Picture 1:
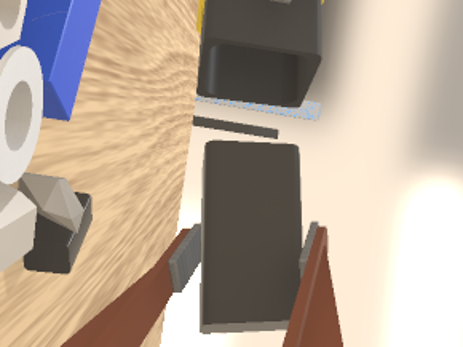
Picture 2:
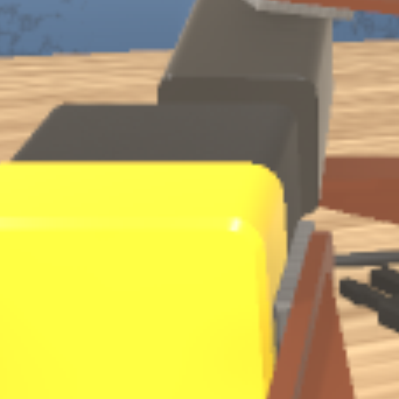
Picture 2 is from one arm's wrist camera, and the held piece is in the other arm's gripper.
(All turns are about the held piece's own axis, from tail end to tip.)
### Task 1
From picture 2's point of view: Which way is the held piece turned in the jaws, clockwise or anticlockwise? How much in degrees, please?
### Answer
Anticlockwise, 20°
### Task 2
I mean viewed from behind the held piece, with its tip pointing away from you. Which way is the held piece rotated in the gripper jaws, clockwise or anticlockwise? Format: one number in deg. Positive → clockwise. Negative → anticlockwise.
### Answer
+20
